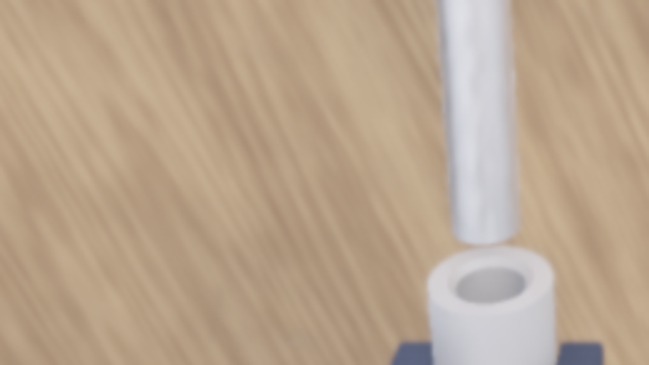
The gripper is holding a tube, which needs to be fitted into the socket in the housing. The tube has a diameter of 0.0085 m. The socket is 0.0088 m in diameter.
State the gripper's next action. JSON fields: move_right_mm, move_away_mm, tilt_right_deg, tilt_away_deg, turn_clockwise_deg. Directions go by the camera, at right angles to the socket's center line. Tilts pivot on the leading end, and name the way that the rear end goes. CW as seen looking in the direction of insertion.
{"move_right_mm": 0.1, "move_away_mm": -0.1, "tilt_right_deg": 0, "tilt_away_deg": 0, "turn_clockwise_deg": 0}
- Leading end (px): [486, 226]
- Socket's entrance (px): [490, 279]
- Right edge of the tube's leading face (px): [520, 223]
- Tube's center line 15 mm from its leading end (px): [480, 115]
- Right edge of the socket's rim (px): [525, 275]
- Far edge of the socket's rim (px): [489, 260]
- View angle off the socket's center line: 57 degrees
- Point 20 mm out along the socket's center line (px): [481, 135]
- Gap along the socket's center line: 8 mm
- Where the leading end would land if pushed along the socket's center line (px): [489, 278]
